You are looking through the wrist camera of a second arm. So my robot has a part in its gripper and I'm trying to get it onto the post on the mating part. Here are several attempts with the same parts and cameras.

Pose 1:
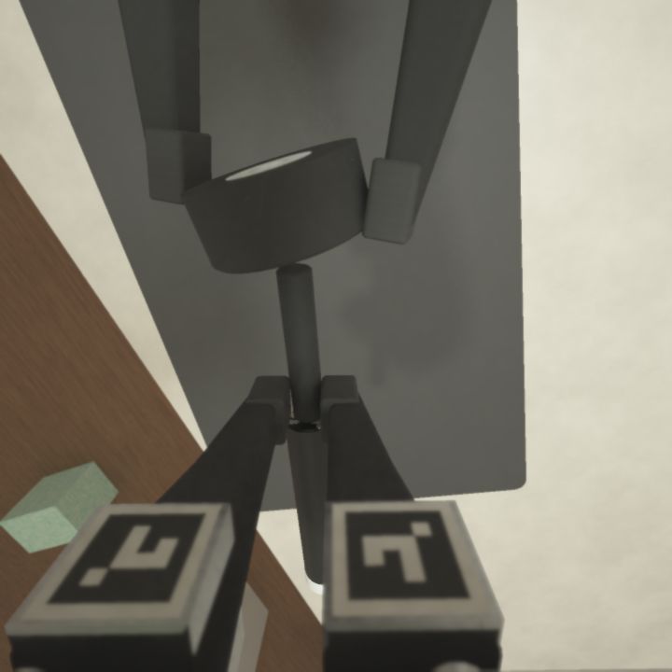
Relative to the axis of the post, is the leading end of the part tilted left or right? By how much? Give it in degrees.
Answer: right, 13°
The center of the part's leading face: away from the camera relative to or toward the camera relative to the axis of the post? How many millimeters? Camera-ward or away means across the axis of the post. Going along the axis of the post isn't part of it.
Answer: away, 1 mm
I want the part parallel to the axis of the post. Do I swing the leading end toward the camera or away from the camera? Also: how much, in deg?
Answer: toward, 1°
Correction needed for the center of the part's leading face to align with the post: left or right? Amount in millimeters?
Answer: left, 1 mm
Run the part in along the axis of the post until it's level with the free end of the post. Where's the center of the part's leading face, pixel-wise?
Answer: [295, 266]
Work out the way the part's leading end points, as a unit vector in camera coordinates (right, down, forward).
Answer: [0.27, 0.84, 0.47]

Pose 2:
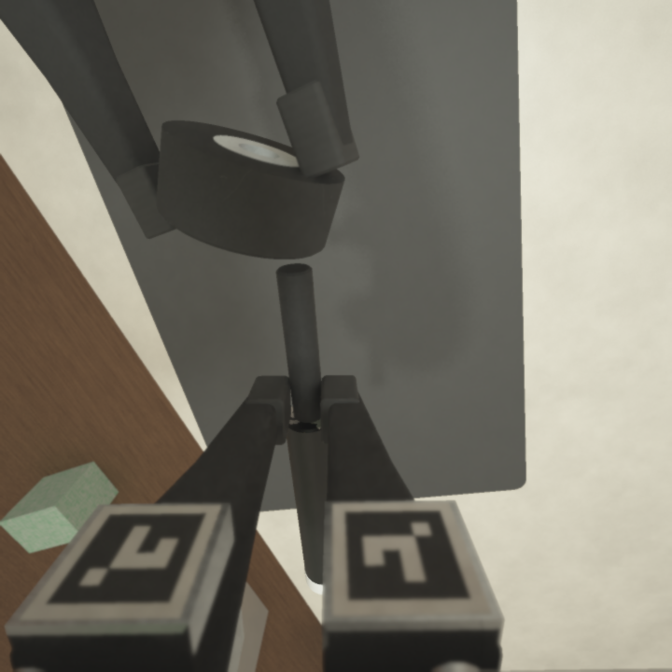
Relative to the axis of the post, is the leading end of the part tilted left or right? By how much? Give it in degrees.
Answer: left, 19°
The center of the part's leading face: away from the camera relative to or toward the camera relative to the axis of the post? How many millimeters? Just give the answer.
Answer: away, 6 mm
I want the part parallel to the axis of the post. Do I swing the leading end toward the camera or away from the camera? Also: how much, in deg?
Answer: toward, 8°
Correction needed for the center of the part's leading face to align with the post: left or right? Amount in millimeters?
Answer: right, 10 mm
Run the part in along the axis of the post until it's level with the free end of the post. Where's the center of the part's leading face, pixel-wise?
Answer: [252, 265]
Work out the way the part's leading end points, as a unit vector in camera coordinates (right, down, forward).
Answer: [-0.29, 0.81, 0.50]

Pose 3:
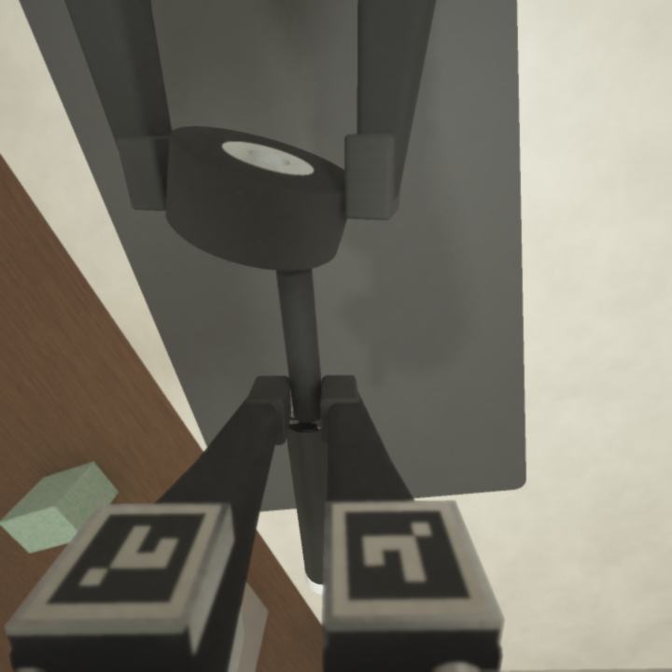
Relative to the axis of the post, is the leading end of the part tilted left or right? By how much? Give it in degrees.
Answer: left, 18°
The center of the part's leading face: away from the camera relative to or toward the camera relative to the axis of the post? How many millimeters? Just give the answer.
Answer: away, 3 mm
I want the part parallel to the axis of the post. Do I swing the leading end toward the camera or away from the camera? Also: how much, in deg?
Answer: toward, 11°
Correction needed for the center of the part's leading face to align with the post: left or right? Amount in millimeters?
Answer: right, 7 mm
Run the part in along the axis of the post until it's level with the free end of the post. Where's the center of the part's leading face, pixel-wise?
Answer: [261, 267]
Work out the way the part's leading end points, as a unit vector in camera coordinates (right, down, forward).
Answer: [-0.28, 0.79, 0.54]

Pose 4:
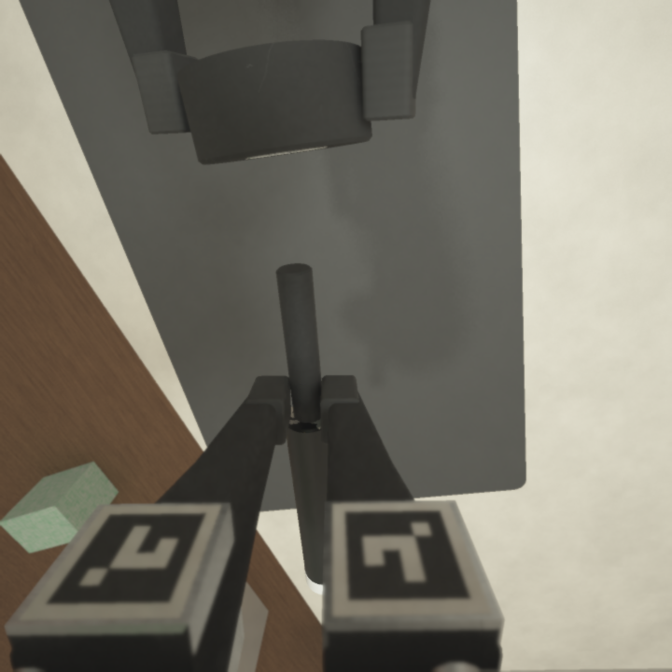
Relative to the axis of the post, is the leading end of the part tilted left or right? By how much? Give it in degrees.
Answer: right, 4°
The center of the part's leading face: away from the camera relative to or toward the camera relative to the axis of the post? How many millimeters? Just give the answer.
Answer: away, 7 mm
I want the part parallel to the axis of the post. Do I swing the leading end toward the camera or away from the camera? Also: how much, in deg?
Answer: away, 4°
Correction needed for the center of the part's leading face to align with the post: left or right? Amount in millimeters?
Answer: left, 1 mm
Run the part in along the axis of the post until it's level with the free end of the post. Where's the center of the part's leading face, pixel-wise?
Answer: [297, 259]
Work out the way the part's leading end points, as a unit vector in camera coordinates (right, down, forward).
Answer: [0.13, 0.91, 0.40]

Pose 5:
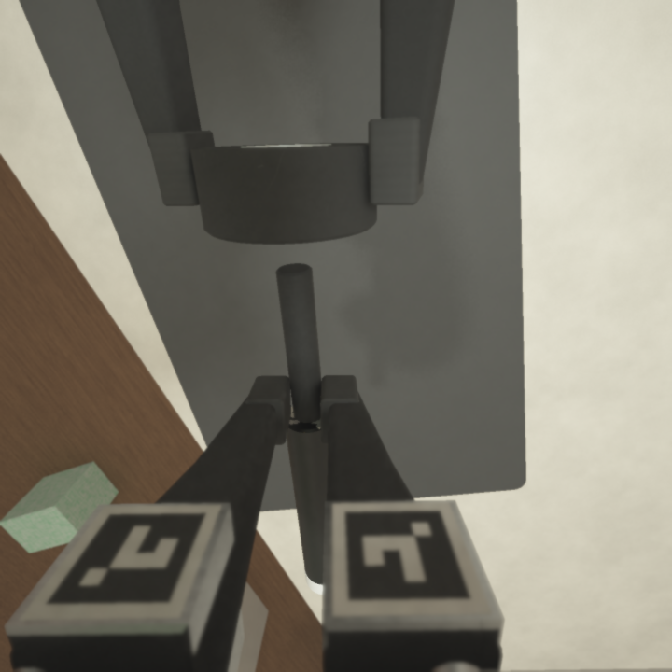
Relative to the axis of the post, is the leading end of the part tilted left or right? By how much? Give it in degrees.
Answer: left, 2°
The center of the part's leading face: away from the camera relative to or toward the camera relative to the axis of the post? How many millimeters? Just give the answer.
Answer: away, 1 mm
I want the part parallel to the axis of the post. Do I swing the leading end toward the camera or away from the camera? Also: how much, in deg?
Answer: 0°
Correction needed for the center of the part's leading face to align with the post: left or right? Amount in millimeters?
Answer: left, 1 mm
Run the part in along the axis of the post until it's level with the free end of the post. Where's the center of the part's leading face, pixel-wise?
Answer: [295, 266]
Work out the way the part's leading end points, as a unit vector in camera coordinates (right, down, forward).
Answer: [0.02, 0.90, 0.44]

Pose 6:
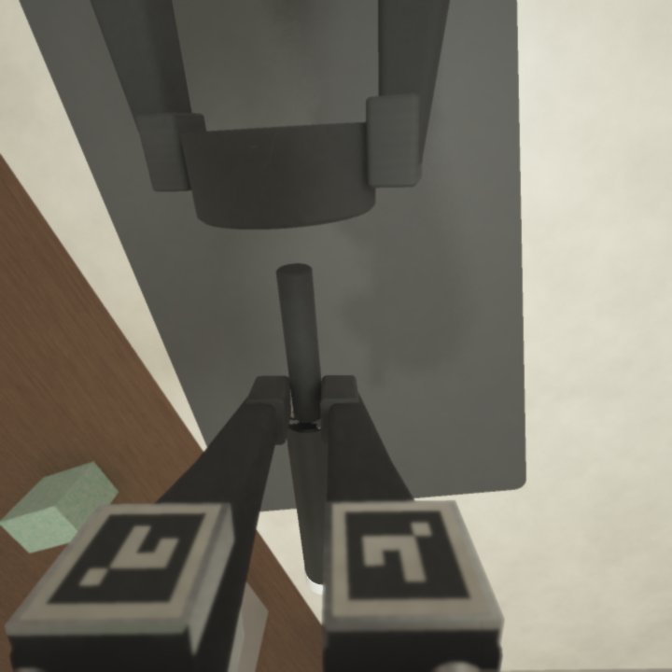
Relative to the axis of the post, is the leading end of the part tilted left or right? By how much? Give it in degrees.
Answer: 0°
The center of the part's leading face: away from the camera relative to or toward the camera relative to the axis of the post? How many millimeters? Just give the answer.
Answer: 0 mm
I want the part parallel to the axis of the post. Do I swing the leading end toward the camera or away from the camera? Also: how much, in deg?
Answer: 0°
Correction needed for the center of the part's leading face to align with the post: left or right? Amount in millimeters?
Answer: 0 mm
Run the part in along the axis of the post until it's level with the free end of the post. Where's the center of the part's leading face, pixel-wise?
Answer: [293, 268]
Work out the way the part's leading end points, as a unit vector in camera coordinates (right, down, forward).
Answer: [0.05, 0.89, 0.46]

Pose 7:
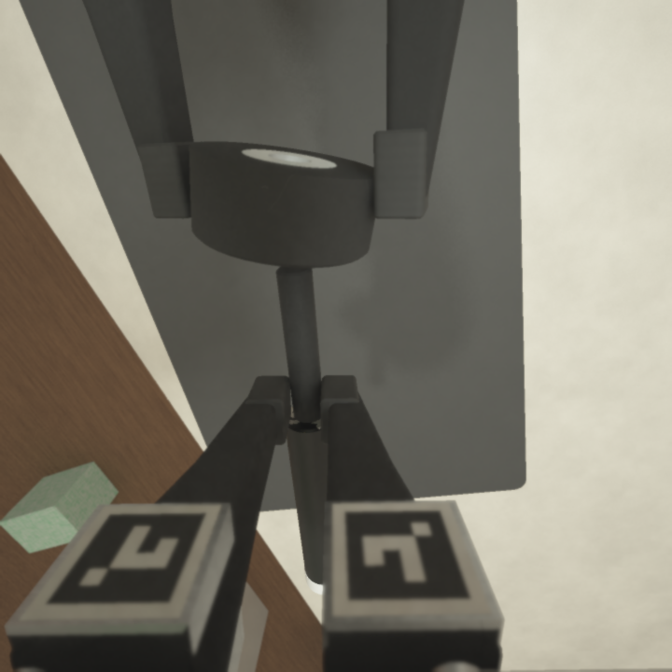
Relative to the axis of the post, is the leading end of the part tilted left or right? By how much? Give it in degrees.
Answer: left, 11°
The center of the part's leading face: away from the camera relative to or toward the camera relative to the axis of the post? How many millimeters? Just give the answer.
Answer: toward, 2 mm
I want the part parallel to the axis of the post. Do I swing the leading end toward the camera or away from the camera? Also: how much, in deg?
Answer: toward, 4°
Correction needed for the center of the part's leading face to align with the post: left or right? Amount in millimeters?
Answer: right, 2 mm
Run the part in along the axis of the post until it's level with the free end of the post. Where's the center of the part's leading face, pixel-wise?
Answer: [287, 271]
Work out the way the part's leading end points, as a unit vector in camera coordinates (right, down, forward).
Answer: [-0.15, 0.86, 0.49]

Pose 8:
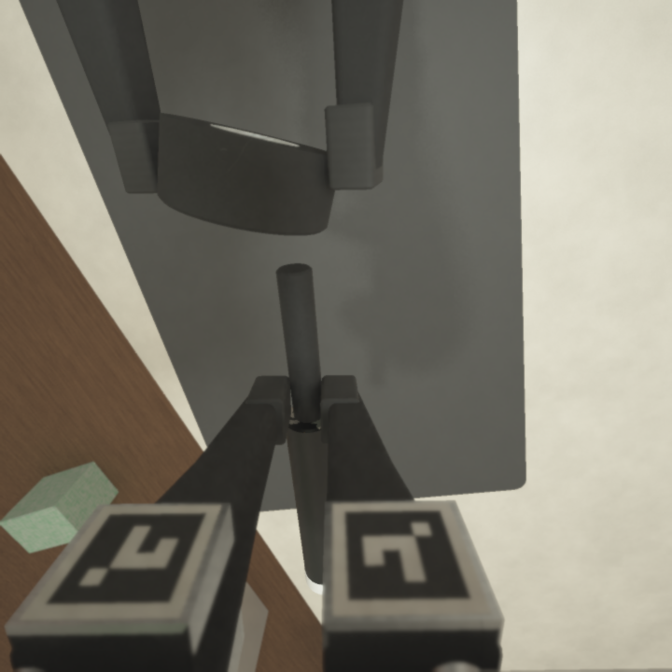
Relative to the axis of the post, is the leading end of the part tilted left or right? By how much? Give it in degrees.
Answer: left, 16°
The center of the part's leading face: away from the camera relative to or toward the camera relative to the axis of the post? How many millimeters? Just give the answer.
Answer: away, 7 mm
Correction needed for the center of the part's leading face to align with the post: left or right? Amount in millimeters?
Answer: right, 9 mm
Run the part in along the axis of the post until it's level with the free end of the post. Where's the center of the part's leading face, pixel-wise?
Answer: [254, 263]
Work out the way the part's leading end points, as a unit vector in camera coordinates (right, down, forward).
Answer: [-0.22, 0.88, 0.43]
